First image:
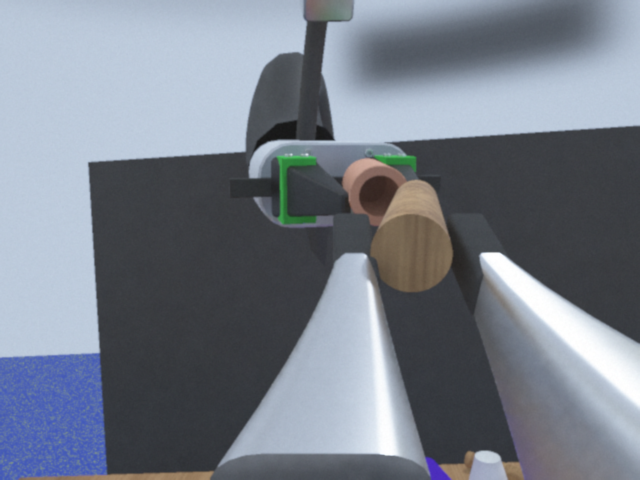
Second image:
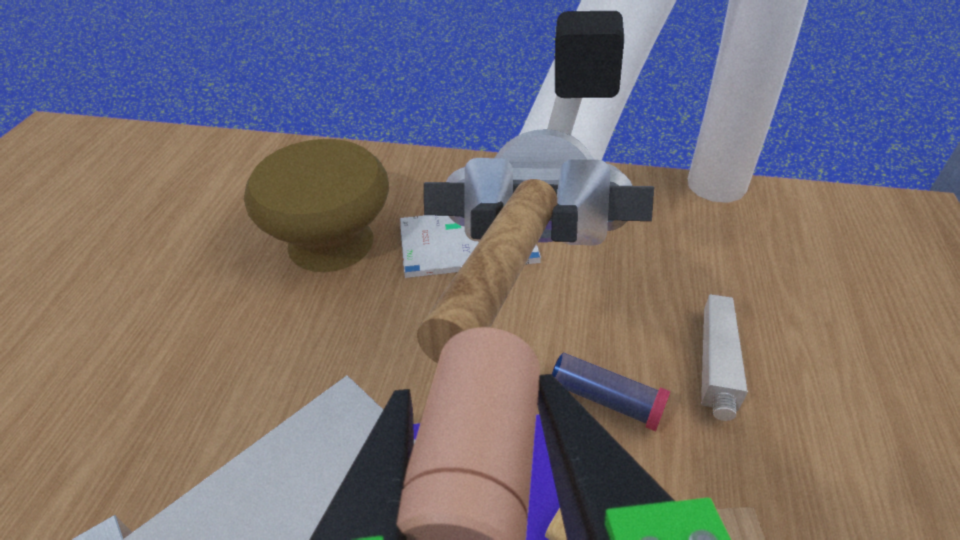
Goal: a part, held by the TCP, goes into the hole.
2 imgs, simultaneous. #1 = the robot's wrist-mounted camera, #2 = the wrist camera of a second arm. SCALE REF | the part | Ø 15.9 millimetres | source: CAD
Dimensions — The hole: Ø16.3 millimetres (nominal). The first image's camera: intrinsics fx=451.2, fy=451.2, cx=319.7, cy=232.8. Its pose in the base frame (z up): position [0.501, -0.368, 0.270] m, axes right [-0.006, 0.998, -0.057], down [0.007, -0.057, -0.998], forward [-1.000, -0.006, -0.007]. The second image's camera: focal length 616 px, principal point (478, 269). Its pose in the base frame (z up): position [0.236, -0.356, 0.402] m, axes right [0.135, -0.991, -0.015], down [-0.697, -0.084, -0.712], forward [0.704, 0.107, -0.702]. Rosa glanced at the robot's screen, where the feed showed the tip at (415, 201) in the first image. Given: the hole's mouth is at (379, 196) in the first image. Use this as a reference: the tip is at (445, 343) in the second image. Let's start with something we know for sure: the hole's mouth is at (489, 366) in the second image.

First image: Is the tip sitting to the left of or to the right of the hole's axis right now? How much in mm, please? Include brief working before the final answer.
Tip at (415, 201), hole at (379, 196)
Gap along the axis ≈ 8.4 mm
Pushed straight in, it lands at (411, 198)
Its miss has a component of 31.4 px right
Scale that way ≈ 2.55 px/mm
Offset = 31.4 / 2.55 = 12.3 mm
Final answer: 12.3 mm right

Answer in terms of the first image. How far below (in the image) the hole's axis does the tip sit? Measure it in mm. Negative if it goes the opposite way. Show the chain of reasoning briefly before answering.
Tip at (415, 201), hole at (379, 196)
Gap along the axis ≈ 8.4 mm
Pushed straight in, it lands at (411, 198)
Its miss has a component of 2.0 px toward the bottom of the picture
Scale that way ≈ 2.54 px/mm
Offset = 2.0 / 2.54 = 0.8 mm
Final answer: 0.8

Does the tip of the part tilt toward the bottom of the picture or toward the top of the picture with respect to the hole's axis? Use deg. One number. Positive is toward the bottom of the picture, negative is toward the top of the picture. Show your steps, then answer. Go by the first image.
Tip at (415, 201)
50 mm back along its center line: (413, 224)
If it were straight, that would be at (455, 229)
The difference has a component of 3.5 px toward the top of the picture
At about 3.69 px/mm, that's 3.5 / 3.69 = 0.9 mm
Its rear end leans asin(0.9 / 50) = 1° that way, so its tip points toward the bottom of the picture
Final answer: 1

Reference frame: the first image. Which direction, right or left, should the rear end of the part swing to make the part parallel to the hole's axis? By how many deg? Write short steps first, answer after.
Tip at (415, 201)
50 mm back along its center line: (413, 224)
If it were straight, that would be at (455, 229)
The difference has a component of 40.7 px left
At about 3.76 px/mm, that's 40.7 / 3.76 = 10.8 mm
Its rear end leans asin(10.8 / 50) = 12° that way, so its tip points right
Final answer: 12 deg right
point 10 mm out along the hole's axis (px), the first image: (383, 199)
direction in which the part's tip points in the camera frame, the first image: [0.21, -0.19, 0.96]
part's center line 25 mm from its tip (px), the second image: (479, 289)
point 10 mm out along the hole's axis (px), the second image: (494, 340)
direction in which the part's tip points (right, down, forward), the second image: [-0.35, 0.53, -0.77]
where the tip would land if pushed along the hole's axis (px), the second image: (439, 365)
